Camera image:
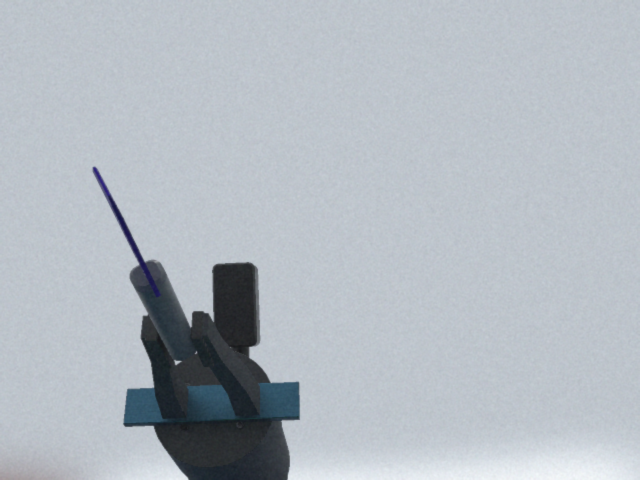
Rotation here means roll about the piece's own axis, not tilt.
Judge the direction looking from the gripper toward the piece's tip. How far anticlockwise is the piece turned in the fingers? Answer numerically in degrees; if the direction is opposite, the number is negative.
-28
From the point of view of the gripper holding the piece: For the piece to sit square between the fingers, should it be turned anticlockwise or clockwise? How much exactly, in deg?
28° anticlockwise
